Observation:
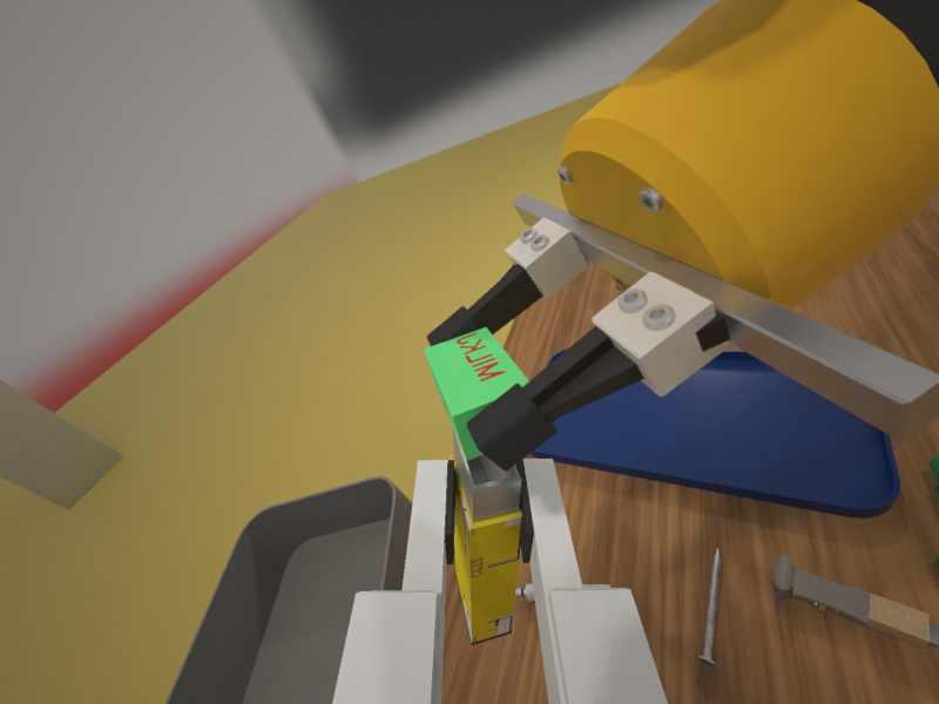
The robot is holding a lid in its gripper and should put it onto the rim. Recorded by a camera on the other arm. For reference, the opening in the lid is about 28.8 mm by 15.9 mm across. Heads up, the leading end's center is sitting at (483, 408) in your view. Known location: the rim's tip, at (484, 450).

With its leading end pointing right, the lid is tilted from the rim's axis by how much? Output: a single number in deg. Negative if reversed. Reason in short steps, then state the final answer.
Leading end at (483, 408)
10 mm back along its center line: (476, 382)
If it were straight, that would be at (483, 381)
The difference has a component of 7.3 px left
At about 3.57 px/mm, that's 7.3 / 3.57 = 2.0 mm
Its back end leans asin(2.0 / 10) = 12° that way, so its leading end points right
Final answer: 12
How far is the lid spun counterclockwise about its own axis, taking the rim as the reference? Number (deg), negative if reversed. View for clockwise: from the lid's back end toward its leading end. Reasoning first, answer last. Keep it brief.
Across its leading end, its midline runs from (450, 421) to (515, 396)
Matched to the rim, that would run from (449, 419) to (515, 397)
So it's rolled about 3° counterclockwise
Final answer: 3
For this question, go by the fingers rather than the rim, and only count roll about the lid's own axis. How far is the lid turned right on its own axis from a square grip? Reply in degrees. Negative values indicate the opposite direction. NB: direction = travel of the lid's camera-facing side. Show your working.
Across its leading end, its midline runs from (450, 421) to (515, 396)
Square in the fingers, that would run from (450, 421) to (515, 396)
So it's rolled about 0°
Final answer: 0
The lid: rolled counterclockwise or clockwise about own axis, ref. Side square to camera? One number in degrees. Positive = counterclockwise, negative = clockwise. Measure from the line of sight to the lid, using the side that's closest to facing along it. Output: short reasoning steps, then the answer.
Across its leading end, its midline runs from (450, 421) to (515, 396)
Square to the camera, that would run from (449, 417) to (516, 399)
So it's rolled about 9° counterclockwise
Final answer: 9
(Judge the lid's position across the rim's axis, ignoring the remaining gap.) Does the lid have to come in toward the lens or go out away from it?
out
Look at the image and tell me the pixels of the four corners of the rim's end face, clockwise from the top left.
(452, 425), (493, 417), (521, 479), (472, 490)
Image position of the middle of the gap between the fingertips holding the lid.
(459, 393)
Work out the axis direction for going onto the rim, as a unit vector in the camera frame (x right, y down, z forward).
[0.01, 0.83, 0.56]
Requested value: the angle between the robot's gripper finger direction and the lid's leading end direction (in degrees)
66
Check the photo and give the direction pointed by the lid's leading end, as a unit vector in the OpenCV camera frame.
[0.21, 0.81, 0.54]
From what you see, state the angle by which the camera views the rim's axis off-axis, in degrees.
42
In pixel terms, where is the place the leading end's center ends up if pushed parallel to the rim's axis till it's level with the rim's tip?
(482, 455)
